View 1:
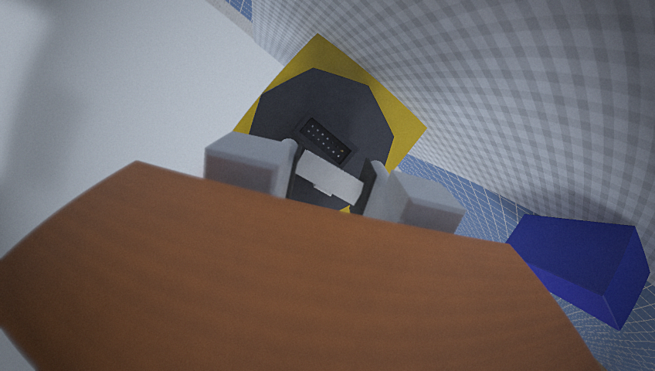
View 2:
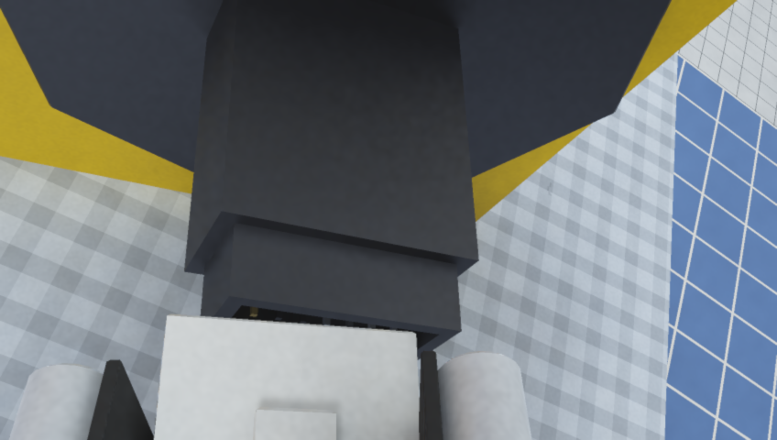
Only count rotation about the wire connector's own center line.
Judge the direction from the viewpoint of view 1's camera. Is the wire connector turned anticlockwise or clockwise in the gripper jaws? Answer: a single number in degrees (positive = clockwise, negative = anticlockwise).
16
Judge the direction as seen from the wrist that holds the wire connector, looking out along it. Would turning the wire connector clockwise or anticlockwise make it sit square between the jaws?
anticlockwise
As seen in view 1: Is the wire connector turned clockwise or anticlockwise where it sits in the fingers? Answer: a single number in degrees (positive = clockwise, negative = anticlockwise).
16
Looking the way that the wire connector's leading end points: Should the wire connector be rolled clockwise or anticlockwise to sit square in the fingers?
anticlockwise
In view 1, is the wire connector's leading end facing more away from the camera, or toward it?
away
